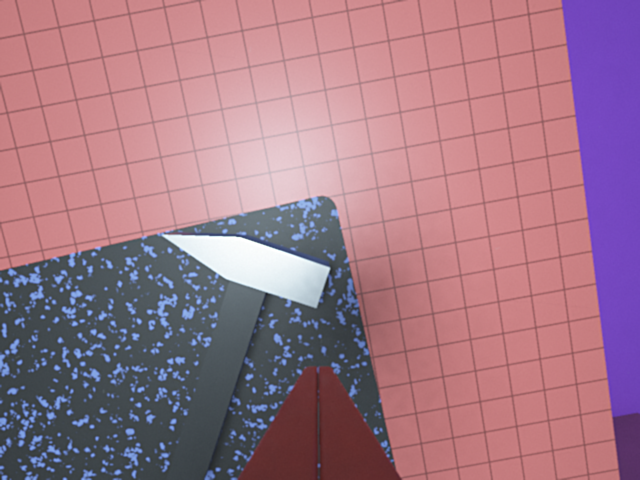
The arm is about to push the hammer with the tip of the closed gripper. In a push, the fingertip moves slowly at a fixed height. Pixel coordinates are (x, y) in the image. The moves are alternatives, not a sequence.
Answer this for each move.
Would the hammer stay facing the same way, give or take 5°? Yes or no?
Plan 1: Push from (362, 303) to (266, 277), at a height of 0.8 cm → Yes
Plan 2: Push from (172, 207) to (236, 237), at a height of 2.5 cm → Yes
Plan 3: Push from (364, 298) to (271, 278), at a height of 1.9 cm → Yes
